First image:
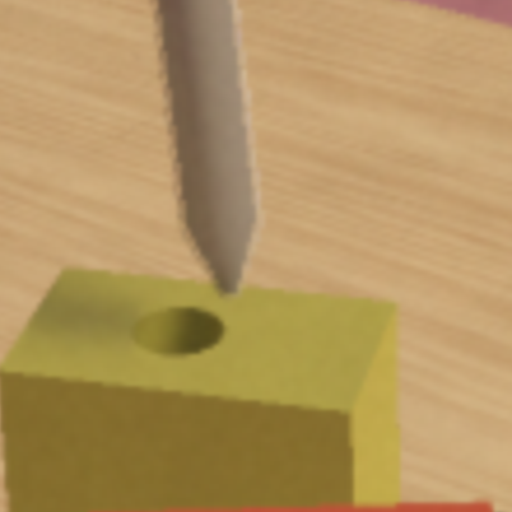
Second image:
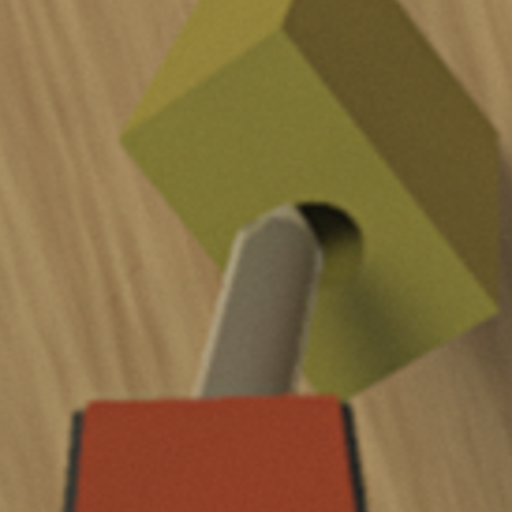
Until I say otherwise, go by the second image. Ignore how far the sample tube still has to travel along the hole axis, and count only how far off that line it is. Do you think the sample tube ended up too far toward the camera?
Yes
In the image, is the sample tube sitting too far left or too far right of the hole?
Left
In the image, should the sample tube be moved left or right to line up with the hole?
Right
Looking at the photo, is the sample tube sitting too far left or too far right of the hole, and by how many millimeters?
Too far left, 4.7 mm
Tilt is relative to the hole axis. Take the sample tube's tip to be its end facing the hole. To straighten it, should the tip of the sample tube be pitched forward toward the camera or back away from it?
The tip should be pitched back away from the camera.
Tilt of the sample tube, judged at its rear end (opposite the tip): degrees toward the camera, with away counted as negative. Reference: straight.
-6.8°
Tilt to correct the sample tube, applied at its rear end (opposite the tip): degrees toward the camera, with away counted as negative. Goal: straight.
6.8°
